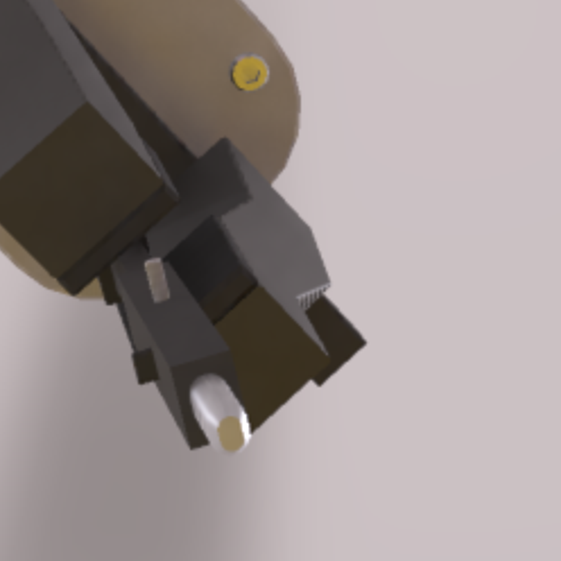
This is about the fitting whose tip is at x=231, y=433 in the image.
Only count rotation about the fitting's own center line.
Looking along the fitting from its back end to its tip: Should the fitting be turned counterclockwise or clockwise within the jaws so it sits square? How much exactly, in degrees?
Clockwise, 28°
